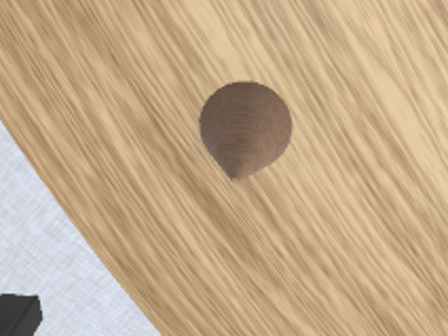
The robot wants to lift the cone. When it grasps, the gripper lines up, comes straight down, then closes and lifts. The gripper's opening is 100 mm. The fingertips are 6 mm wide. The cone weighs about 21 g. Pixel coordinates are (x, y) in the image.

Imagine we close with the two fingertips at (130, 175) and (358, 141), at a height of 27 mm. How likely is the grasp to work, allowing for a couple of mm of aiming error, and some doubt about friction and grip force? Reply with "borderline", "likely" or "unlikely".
borderline
